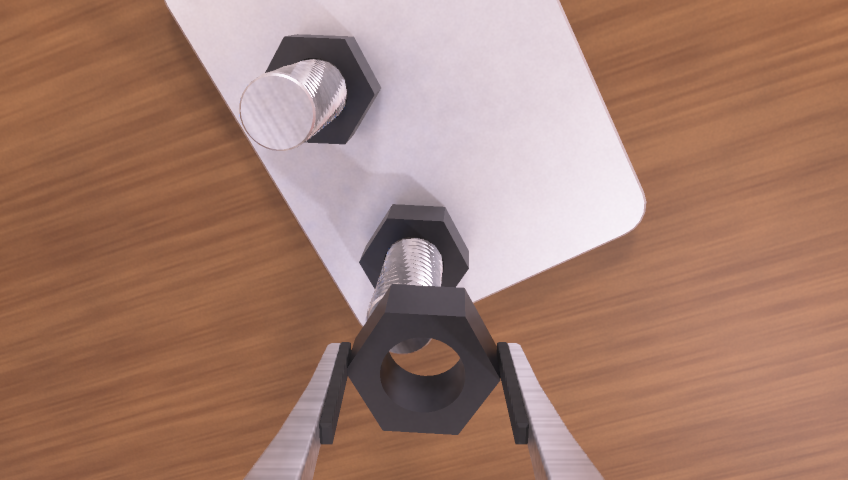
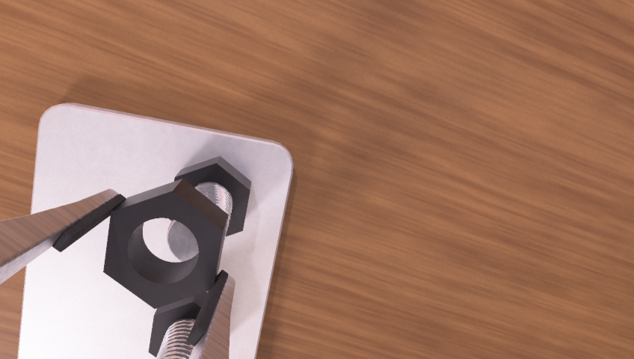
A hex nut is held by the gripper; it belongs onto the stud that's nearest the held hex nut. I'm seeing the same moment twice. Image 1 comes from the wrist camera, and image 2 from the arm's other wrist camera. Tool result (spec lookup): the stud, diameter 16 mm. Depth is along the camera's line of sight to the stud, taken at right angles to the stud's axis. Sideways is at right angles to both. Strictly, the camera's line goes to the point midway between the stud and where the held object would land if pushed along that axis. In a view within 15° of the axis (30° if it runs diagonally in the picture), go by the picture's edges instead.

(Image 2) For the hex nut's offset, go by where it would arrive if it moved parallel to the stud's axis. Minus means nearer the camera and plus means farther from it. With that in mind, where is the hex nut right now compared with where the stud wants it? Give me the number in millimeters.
-1.9 mm

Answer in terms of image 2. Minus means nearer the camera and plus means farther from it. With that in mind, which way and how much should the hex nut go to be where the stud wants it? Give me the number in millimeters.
+1.9 mm

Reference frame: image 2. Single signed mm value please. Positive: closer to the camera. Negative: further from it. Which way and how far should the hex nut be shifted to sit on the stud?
-1.9

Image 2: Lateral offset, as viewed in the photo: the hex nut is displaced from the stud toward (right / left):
Left

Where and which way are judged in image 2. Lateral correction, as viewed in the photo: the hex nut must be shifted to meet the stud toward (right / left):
Right
